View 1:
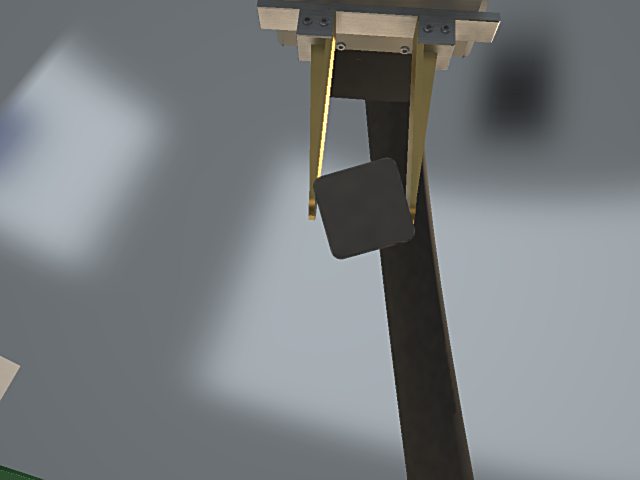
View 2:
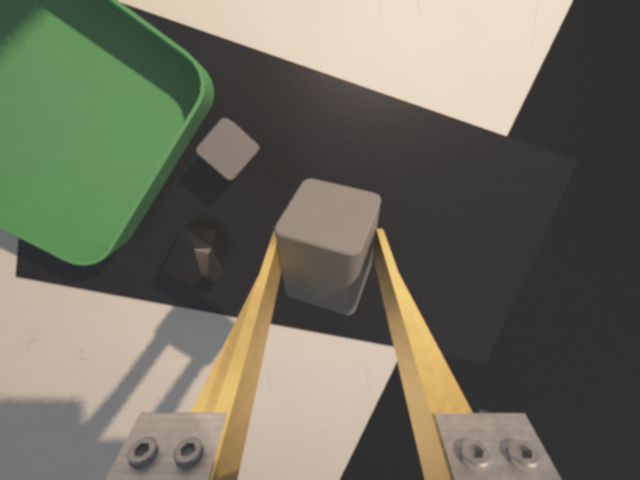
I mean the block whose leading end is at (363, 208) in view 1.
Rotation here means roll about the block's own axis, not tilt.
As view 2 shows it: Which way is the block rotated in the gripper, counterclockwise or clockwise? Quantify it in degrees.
20.5° clockwise
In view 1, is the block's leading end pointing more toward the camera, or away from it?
Toward
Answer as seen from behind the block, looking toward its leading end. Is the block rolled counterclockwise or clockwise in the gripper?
Clockwise
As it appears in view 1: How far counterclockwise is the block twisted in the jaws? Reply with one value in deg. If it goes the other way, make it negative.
20.5
